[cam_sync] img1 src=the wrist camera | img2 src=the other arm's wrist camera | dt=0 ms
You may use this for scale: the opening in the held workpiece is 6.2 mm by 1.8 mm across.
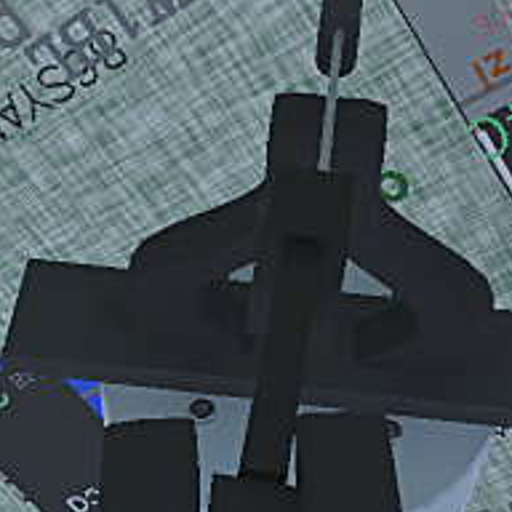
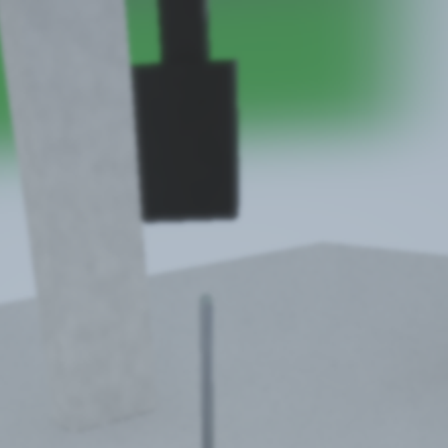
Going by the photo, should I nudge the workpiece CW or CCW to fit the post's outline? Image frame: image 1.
Nudge it 3° CCW.

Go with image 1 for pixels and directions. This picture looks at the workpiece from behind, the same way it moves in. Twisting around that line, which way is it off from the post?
Clockwise.

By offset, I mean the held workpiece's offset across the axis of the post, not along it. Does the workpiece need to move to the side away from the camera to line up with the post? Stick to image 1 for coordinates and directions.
Yes

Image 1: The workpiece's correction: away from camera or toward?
Away from the camera.

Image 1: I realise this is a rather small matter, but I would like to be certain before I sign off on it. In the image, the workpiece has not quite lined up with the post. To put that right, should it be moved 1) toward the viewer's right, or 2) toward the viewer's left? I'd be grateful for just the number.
1

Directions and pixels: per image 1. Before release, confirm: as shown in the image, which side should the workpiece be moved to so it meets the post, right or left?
Right

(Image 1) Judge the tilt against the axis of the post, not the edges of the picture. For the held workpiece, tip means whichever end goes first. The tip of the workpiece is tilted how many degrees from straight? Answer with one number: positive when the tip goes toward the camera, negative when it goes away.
+3°

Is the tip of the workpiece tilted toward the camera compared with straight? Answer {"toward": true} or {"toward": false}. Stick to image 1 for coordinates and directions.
{"toward": true}

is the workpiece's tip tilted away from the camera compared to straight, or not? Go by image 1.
no

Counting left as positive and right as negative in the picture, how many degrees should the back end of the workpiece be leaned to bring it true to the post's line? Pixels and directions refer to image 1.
-2°

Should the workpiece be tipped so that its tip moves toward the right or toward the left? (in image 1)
Its tip should move toward the left.
